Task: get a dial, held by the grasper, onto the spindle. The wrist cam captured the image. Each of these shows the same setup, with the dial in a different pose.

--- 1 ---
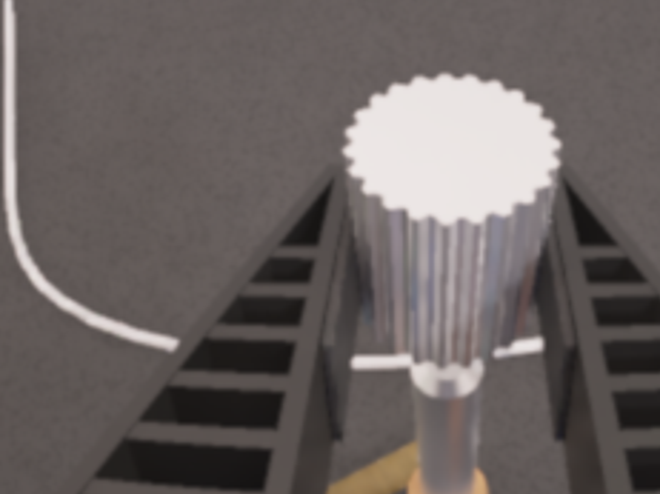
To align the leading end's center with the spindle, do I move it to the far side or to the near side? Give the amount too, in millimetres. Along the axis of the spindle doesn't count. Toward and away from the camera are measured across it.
0 mm

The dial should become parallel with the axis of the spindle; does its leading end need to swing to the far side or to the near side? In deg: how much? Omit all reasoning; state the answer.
0 degrees

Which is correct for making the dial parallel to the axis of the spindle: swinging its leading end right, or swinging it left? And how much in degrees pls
Right, 1 degree

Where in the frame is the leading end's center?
(446, 294)

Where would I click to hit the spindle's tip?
(447, 361)

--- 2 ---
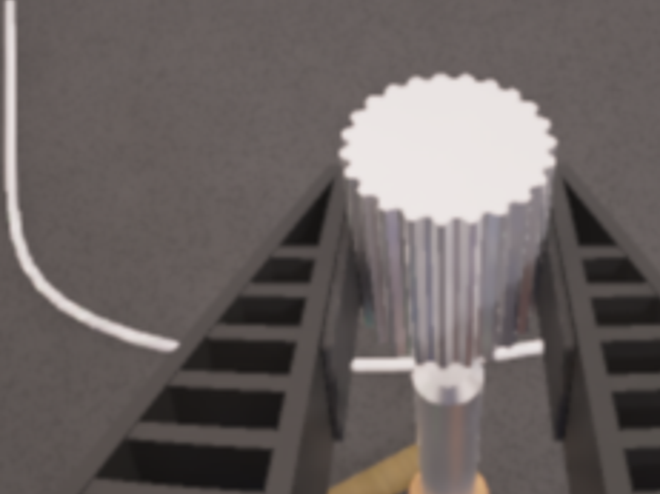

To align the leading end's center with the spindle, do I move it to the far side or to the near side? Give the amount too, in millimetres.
0 mm

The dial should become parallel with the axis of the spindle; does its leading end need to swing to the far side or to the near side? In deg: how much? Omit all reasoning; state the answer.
0 degrees

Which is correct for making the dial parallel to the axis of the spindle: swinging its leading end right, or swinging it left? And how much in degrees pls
0 degrees

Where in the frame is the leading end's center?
(448, 294)

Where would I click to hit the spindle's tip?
(448, 367)

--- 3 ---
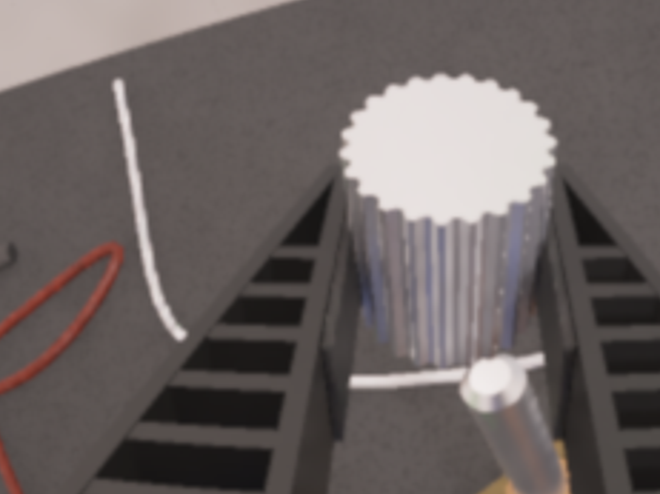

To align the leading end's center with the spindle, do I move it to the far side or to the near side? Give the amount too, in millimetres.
Far side, 2 mm

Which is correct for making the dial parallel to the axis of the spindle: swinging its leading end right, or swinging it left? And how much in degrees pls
Right, 14 degrees

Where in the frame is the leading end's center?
(448, 294)

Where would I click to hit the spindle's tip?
(490, 375)

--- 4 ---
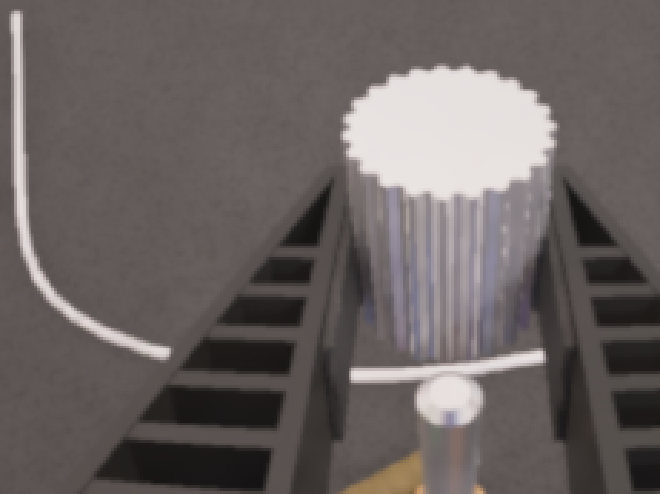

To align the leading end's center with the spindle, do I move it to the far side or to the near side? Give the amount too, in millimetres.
Far side, 2 mm

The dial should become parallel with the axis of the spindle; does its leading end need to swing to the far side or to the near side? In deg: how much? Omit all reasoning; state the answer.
Far side, 4 degrees

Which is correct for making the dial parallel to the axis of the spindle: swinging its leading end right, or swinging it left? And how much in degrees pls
0 degrees

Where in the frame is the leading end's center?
(448, 292)

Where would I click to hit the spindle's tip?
(449, 392)

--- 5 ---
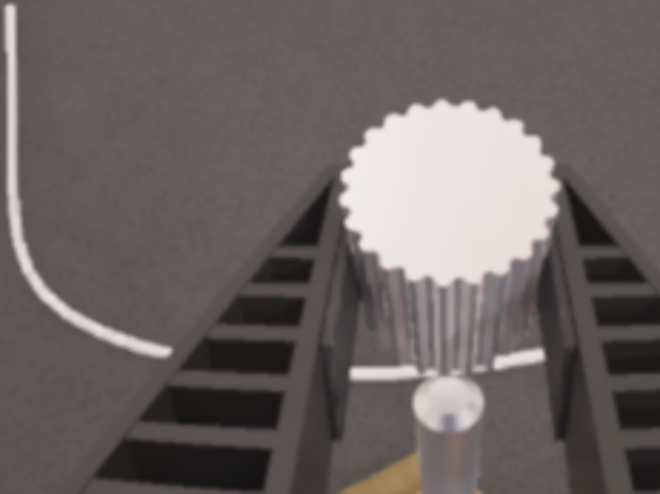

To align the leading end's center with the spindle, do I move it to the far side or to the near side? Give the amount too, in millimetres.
Near side, 3 mm

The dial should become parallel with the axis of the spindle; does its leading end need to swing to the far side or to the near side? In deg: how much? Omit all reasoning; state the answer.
Near side, 11 degrees

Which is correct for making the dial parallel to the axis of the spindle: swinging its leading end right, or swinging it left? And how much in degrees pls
0 degrees

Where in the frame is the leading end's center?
(449, 297)

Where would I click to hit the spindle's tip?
(448, 395)

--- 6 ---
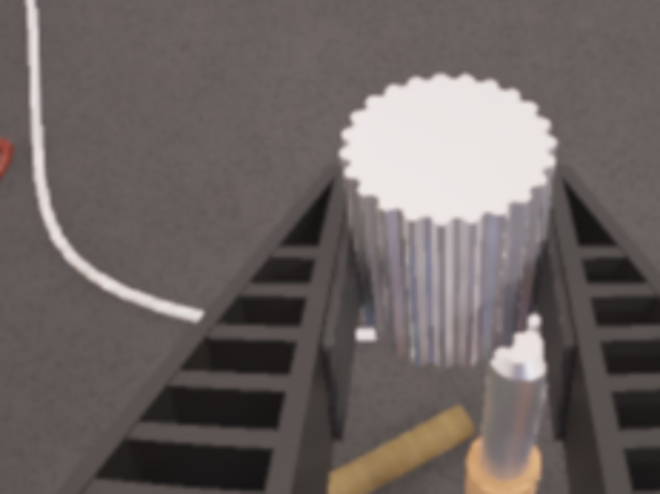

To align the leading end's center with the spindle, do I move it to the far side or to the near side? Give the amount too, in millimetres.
Far side, 6 mm

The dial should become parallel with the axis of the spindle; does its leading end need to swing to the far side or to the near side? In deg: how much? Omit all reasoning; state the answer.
Far side, 2 degrees

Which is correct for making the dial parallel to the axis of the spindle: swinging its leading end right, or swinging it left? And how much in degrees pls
Left, 1 degree

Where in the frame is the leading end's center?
(448, 294)

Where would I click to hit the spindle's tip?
(522, 345)
